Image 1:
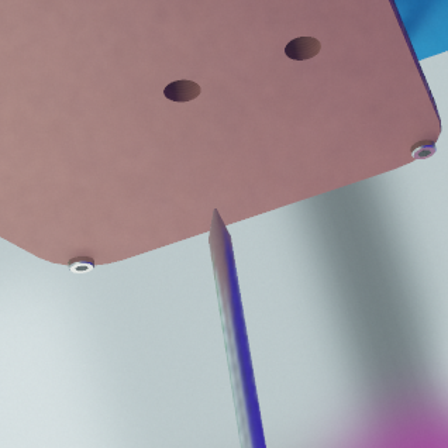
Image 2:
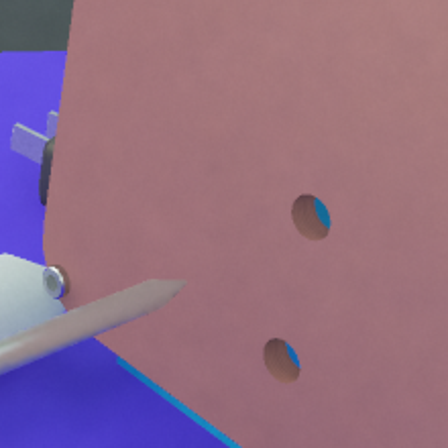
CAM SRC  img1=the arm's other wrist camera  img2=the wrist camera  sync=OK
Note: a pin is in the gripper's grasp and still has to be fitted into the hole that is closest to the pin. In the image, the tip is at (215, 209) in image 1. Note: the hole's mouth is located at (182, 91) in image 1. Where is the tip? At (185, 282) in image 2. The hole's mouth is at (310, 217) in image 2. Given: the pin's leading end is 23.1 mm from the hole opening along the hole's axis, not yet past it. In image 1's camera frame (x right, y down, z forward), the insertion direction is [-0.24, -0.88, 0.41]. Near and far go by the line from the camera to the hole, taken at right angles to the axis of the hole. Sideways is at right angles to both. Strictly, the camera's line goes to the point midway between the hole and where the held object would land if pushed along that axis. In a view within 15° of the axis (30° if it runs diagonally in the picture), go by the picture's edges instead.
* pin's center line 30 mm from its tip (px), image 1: (245, 398)
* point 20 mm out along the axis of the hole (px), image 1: (198, 196)
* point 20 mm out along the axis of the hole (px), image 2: (206, 258)
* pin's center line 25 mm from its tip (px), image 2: (20, 348)
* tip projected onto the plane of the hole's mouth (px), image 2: (307, 233)
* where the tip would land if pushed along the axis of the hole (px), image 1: (195, 86)

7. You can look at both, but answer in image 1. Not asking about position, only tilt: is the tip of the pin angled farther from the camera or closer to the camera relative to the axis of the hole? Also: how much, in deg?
0.0°

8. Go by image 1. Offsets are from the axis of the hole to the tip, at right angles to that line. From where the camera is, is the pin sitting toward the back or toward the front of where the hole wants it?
front

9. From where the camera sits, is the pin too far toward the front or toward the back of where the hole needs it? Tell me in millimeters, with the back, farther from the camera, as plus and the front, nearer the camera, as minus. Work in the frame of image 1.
-1 mm
